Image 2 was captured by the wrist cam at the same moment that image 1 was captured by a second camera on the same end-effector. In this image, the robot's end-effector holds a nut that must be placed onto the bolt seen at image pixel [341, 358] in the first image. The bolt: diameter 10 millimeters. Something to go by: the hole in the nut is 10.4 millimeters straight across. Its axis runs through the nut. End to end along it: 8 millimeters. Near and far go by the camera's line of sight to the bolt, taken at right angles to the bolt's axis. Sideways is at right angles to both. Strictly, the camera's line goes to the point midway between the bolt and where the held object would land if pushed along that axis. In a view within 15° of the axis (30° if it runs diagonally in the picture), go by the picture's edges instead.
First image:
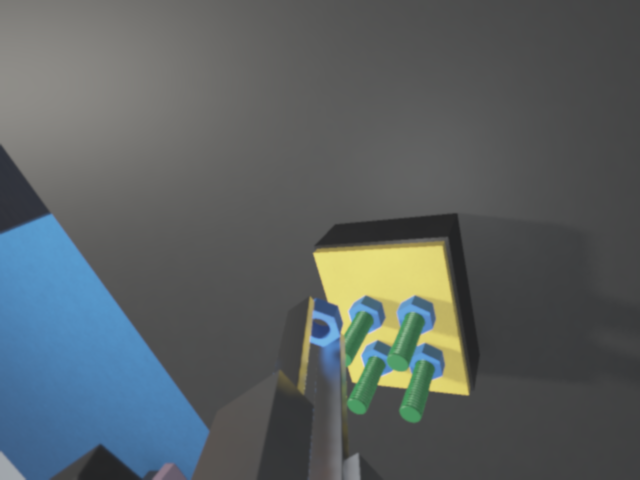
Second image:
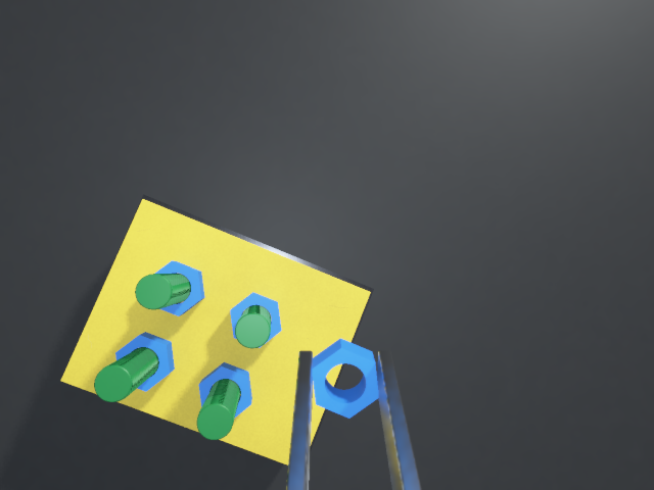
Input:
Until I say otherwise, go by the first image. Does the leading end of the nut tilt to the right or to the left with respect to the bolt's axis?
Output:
left
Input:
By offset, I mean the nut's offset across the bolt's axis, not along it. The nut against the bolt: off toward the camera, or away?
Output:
toward the camera
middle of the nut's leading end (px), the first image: (322, 315)
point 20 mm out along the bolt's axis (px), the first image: (323, 391)
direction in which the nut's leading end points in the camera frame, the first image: [0.21, -0.45, 0.87]
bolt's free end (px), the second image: (252, 330)
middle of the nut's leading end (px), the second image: (344, 371)
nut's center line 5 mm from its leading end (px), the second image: (344, 378)
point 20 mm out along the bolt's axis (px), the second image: (249, 340)
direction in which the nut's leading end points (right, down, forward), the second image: [0.00, -0.11, 0.99]
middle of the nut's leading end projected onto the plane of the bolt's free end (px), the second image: (341, 367)
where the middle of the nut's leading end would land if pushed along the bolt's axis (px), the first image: (327, 309)
